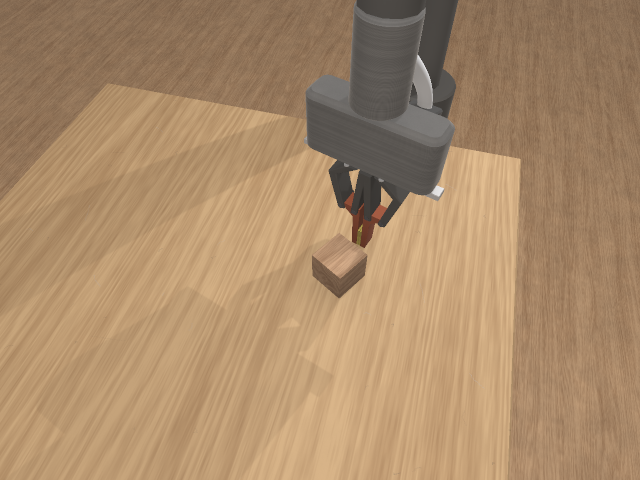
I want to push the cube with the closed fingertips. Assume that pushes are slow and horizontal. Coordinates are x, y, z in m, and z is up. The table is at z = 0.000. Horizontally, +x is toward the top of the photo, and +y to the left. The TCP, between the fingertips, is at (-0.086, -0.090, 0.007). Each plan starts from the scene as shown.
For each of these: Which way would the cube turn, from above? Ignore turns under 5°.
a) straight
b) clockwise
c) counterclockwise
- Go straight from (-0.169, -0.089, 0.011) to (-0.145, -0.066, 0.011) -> b
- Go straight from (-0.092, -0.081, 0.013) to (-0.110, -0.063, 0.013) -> c
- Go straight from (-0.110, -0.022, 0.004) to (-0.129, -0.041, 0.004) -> c
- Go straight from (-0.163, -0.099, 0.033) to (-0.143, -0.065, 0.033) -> b
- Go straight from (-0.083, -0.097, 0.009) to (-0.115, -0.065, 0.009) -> c
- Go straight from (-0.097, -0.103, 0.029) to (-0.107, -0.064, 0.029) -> c
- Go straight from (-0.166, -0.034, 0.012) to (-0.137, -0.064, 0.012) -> c
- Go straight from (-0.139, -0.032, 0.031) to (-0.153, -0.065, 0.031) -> c
